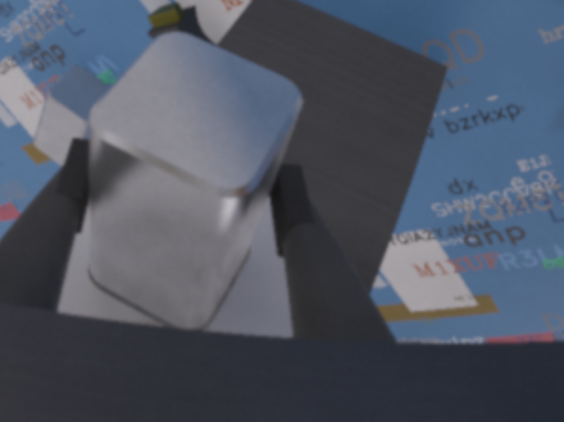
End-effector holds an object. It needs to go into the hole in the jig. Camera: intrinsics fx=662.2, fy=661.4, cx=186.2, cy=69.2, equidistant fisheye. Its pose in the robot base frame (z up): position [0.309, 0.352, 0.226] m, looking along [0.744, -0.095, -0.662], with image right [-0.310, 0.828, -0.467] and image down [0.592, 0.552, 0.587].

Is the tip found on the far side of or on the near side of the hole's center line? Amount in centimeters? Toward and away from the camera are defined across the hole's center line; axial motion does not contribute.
0.1 cm to the near side

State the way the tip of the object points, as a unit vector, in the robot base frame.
[0.97, 0.22, 0.00]

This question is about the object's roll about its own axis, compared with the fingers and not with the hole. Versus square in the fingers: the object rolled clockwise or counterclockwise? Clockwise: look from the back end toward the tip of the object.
clockwise

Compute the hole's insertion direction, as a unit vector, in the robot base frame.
[0.97, 0.22, 0.00]

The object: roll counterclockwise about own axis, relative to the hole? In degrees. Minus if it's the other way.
0

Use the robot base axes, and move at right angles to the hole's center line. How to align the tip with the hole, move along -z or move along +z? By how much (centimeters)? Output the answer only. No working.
0.1 cm -z

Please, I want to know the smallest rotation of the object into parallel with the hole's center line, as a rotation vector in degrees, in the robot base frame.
[0, 0, 0]
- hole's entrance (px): [171, 258]
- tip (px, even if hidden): [170, 257]
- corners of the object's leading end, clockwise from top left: [148, 189], [248, 240], [195, 333], [86, 273]
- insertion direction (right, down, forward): [-0.12, 0.70, 0.70]
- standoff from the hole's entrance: 0.2 cm
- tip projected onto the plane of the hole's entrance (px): [169, 260]
